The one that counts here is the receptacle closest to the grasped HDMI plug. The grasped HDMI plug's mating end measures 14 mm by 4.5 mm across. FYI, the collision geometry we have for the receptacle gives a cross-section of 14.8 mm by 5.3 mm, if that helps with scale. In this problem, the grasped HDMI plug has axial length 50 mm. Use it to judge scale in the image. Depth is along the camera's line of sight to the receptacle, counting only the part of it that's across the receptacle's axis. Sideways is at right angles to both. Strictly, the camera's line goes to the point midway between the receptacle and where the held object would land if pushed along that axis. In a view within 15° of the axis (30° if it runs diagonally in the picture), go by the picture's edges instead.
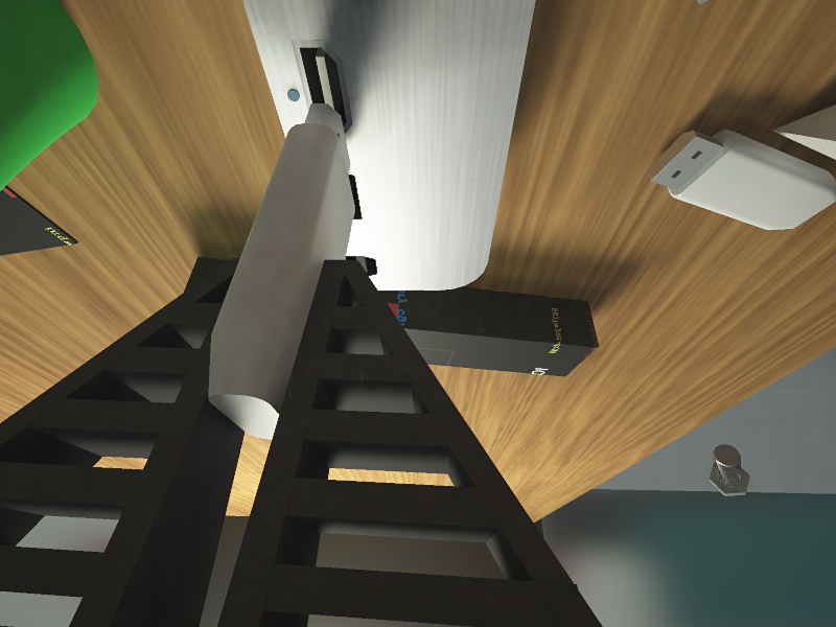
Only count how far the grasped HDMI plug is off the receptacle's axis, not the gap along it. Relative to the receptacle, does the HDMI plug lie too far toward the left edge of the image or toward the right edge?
It lies too far toward the right edge.
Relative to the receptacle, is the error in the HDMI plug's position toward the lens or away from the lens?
Away from the lens
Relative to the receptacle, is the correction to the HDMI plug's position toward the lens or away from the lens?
Toward the lens
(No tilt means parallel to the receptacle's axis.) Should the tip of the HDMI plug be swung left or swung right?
It should be swung left.
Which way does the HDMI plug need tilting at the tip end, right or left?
Left
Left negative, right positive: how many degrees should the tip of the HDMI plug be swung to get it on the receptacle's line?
-2°
